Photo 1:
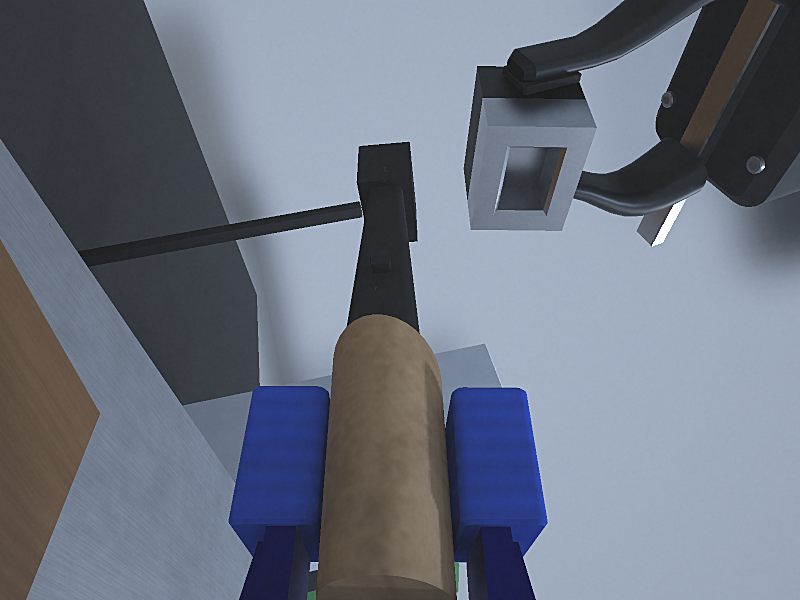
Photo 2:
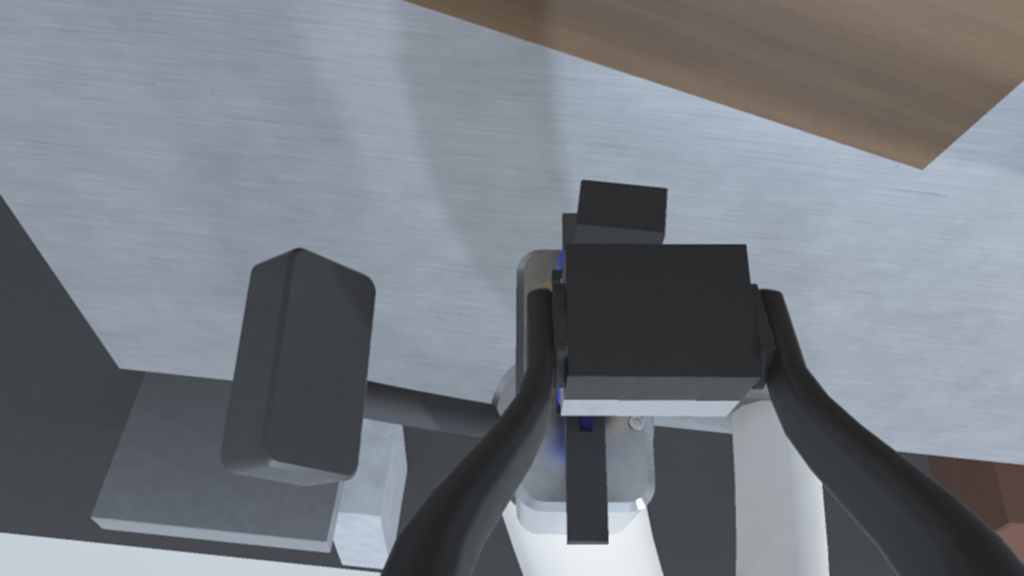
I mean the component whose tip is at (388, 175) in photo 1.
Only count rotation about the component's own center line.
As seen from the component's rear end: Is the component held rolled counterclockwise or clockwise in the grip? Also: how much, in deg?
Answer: 7° counterclockwise
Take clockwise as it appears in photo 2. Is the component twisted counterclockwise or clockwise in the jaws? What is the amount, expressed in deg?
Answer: 7° clockwise
